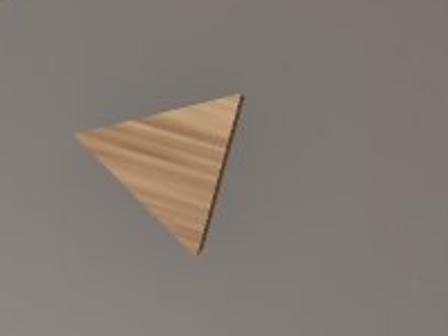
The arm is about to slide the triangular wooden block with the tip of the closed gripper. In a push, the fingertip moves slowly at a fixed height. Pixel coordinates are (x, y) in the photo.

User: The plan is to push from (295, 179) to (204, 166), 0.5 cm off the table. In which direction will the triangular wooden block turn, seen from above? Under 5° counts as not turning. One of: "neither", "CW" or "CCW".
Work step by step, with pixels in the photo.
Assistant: In the photo, it goes mostly left.
The center of mass is at (174, 161).
The push's line passes through the center of mass.
Pushing left, through the center of mass, slides it with almost no turn.
Answer: neither
